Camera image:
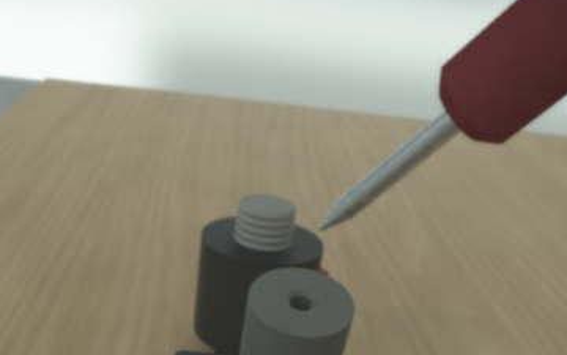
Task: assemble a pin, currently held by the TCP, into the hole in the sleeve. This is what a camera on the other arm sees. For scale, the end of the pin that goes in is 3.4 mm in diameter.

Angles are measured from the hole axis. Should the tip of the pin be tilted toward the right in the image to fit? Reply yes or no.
yes
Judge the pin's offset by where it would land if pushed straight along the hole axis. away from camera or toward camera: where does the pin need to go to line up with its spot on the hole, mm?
toward camera, 3.9 mm
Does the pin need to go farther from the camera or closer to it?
Closer to the camera, by 3.9 mm.
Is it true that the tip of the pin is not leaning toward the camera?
Yes
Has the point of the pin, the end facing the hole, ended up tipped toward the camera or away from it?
Away from it
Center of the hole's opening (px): (301, 300)
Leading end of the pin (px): (319, 230)
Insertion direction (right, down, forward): [-0.10, 0.72, 0.69]
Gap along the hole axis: 10.4 mm
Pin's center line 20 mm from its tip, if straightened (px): (347, 99)
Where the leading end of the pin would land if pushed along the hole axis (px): (307, 285)
